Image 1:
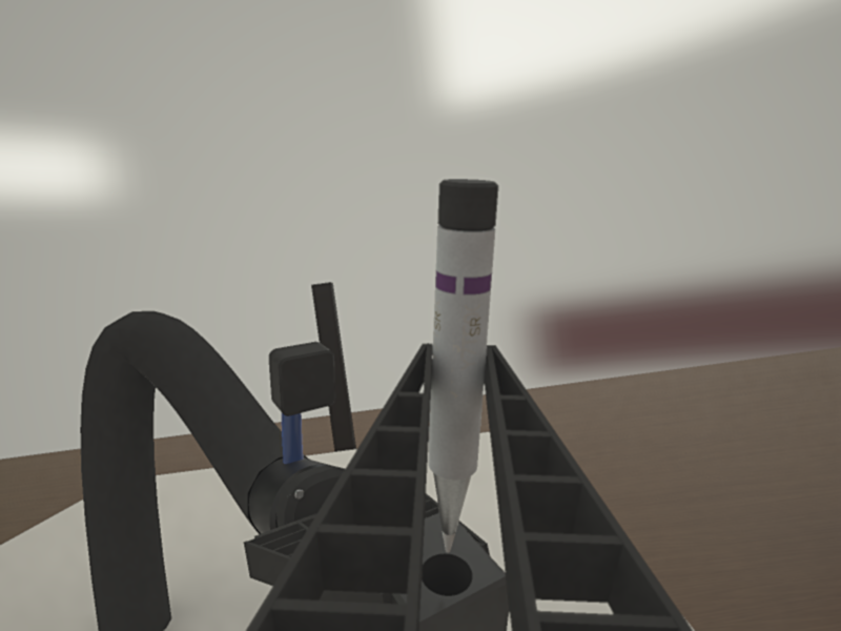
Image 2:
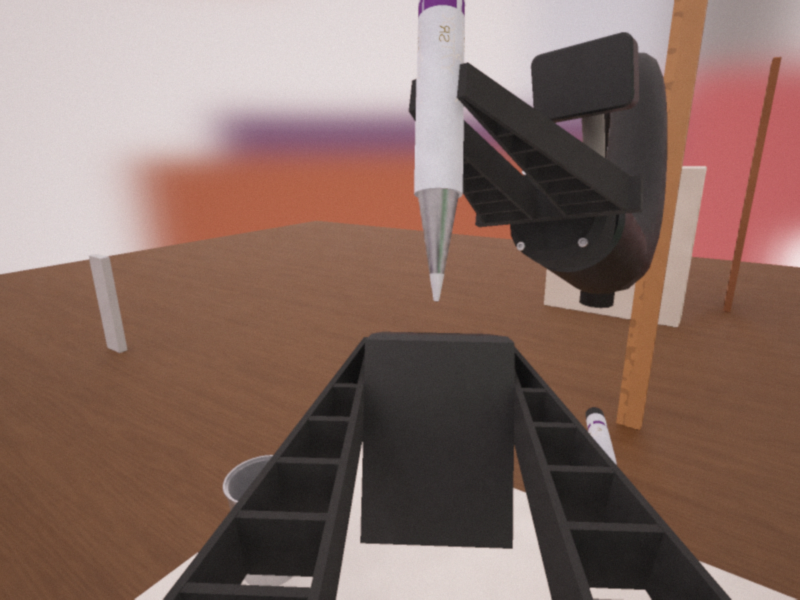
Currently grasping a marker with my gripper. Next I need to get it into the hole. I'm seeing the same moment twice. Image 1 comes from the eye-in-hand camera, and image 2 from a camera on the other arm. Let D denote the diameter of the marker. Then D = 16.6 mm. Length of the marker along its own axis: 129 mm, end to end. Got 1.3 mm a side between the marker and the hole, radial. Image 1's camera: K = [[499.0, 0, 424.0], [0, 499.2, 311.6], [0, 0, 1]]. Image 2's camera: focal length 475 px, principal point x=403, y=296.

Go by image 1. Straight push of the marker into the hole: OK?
Yes. It's lined up and straight, so push it straight in.
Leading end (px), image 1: x=447, y=550
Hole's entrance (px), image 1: x=446, y=573
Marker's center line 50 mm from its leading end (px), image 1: x=454, y=430
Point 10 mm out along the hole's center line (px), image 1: x=447, y=552
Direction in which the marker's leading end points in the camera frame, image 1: [-0.03, 0.95, 0.32]
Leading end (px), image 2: x=436, y=301
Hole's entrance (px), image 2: x=435, y=333
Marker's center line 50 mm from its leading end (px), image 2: x=438, y=157
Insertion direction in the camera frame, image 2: [-0.02, 1.00, -0.06]
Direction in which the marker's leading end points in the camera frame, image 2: [-0.02, 1.00, -0.06]
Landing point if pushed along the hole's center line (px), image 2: x=435, y=333
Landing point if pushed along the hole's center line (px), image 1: x=446, y=574
